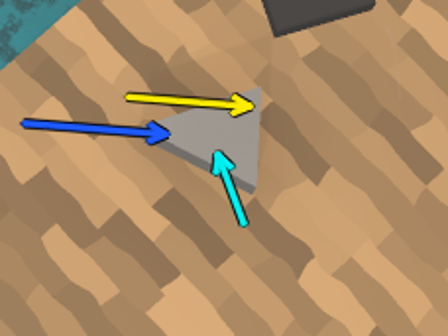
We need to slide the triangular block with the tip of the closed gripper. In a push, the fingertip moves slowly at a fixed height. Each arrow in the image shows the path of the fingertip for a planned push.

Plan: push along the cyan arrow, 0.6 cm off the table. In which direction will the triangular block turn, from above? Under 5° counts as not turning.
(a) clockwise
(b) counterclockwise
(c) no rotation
b
